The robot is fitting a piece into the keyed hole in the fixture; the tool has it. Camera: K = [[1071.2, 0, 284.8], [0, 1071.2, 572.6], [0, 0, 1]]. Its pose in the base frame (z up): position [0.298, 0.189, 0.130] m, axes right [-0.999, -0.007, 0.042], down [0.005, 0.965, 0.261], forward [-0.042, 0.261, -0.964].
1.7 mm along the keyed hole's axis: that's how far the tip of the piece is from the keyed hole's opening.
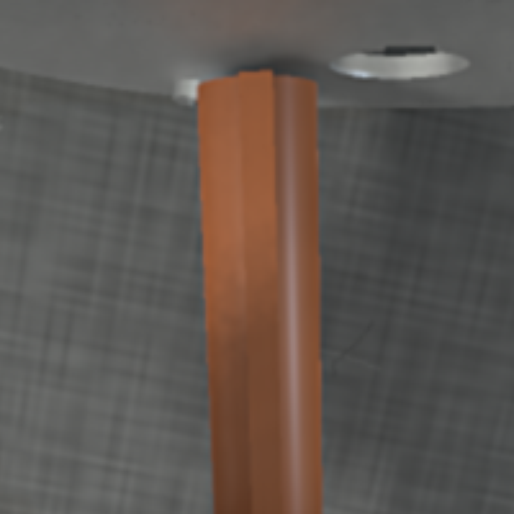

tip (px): [256, 86]
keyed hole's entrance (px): [399, 65]
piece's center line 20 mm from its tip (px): [262, 313]
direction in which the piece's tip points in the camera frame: [-0.02, -0.96, -0.26]
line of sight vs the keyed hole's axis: 80°
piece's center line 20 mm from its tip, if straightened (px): [257, 313]
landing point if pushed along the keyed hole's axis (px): [256, 65]
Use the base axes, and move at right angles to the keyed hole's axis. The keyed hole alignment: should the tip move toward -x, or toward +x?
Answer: -x
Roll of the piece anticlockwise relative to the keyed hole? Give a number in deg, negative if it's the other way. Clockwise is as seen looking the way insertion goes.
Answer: +2
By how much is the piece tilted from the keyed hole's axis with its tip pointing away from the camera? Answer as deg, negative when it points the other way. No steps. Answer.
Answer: 0
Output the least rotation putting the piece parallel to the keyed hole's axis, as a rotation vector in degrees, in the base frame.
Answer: [0, 0, -2]
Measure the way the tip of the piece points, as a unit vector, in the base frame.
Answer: [0.03, -1.00, 0.00]
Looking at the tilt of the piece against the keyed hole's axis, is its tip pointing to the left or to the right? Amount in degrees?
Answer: left, 2°
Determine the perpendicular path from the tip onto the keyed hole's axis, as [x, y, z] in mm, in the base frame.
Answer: [-12.7, 0.0, 1.2]
